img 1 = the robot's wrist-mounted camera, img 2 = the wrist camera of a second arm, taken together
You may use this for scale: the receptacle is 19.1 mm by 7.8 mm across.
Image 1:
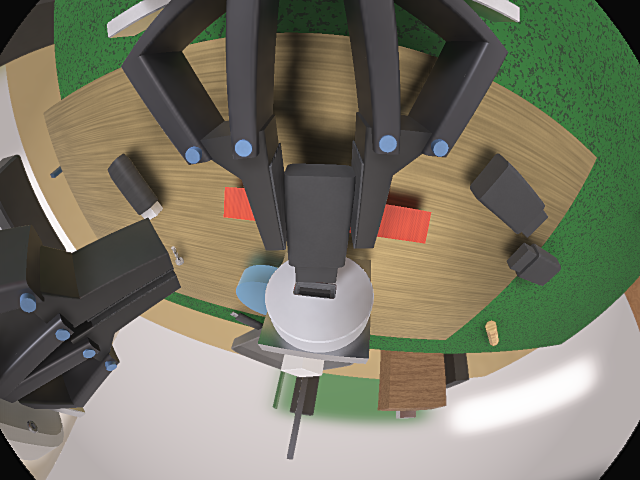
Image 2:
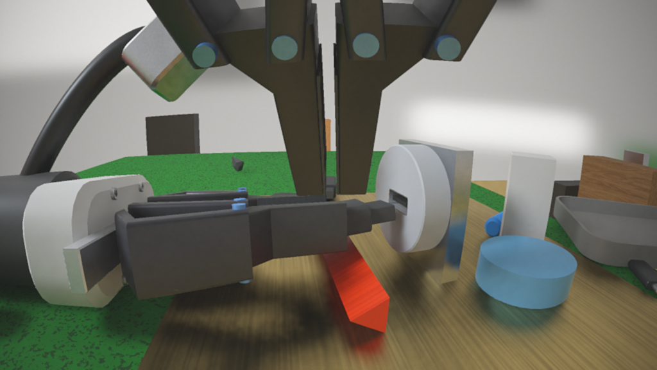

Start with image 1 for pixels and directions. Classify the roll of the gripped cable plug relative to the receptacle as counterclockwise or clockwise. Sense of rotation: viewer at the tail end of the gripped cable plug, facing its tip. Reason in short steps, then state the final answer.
Across its tip, its midline runs from (296, 276) to (335, 277)
Matched to the receptacle, that would run from (296, 274) to (335, 279)
So it's rolled about 8° counterclockwise
Final answer: Counterclockwise
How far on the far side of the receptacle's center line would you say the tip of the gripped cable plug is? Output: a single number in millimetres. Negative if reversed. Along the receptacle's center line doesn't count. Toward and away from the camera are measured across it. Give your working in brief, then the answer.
Image 1: tip at (315, 277), receptacle at (314, 289)
Image 2: tip at (388, 209), receptacle at (397, 201)
Let g be the gap along the axis, d the offset away from image 1's camera, and s the offset to the right in image 1
s ≈ 0.9 mm
In image 1 it looks 5.6 mm out along the axis: 0.56 g + 0.83 d - 0.01 s = 5.6
In image 2 it looks 4.8 mm out along the axis: 0.9 g + 0.04 d + 0.44 s = 4.8
Solving: g = 4.7 mm, d = 3.6 mm
Final answer: 3.6
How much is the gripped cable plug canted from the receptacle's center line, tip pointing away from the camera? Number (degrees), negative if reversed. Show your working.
If it were straight, the gripped cable plug would be seen about 37° from end-on
It's seen about 43° from end-on
Its tail end leans 43 - 37 = 6° away from the camera, so its tip points towards the camera
Final answer: -6
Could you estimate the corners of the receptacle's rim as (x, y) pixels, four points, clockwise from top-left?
(296, 280), (336, 284), (334, 298), (293, 293)
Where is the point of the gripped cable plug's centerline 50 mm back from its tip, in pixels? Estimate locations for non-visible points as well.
(319, 173)
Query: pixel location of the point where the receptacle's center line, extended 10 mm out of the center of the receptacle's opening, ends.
(314, 276)
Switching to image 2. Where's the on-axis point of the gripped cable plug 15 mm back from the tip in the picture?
(357, 215)
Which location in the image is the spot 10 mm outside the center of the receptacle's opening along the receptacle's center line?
(378, 202)
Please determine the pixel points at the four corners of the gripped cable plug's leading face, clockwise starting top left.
(380, 199), (394, 204), (396, 220), (381, 213)
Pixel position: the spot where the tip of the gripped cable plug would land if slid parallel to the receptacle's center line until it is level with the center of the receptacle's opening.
(397, 208)
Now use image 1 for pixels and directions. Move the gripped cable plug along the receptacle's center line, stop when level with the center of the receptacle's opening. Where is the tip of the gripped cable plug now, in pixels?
(316, 283)
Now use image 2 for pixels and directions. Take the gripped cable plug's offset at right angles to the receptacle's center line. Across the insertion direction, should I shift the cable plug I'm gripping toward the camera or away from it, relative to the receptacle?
I should shift it toward the camera.
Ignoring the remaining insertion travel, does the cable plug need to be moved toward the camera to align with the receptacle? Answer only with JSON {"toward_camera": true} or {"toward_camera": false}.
{"toward_camera": true}
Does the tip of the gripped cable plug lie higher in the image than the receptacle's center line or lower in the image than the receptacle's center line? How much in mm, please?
Lower, 3.4 mm
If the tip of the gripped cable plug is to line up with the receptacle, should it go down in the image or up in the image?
Up
